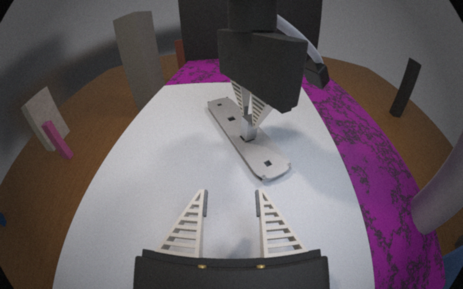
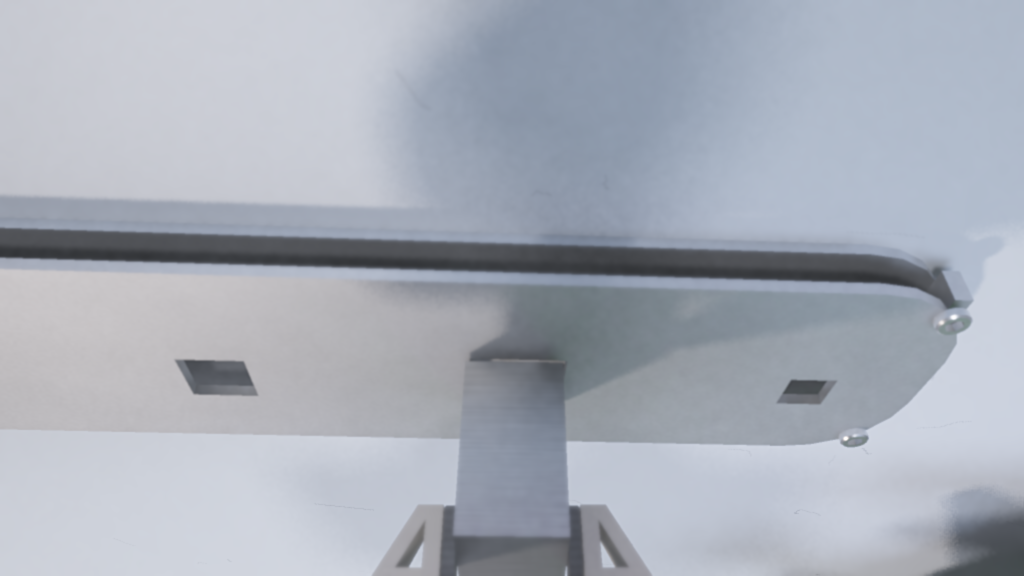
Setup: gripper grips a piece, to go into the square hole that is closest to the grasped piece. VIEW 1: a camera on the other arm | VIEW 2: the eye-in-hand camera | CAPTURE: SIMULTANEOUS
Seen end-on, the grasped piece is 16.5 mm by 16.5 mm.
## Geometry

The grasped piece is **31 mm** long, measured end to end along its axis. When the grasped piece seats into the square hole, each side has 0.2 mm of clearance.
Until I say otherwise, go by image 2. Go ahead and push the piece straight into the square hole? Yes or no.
No. Swing the piece's back end 4 degrees to the far side, pivoting on its tip. Roll it 3 degrees clockwise, as seen from its back end. Shift the piece 1.7 mm to the far side. Then push it straight in.
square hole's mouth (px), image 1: [247, 137]
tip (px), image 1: [248, 136]
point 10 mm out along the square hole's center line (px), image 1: [247, 132]
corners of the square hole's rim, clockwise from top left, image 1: [239, 135], [249, 132], [255, 139], [244, 143]
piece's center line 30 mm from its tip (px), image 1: [250, 118]
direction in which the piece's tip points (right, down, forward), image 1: [-0.03, 0.75, 0.66]
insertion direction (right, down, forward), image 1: [0.03, 0.72, 0.69]
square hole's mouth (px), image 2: [516, 385]
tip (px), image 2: [514, 390]
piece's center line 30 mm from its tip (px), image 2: [511, 555]
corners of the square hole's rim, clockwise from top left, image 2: [469, 358], [567, 360], [558, 409], [469, 407]
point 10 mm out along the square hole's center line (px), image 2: [516, 435]
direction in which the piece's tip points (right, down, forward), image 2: [0.01, -0.74, 0.68]
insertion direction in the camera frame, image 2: [0.00, -0.78, 0.62]
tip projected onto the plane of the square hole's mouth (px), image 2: [513, 380]
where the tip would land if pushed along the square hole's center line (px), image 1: [248, 137]
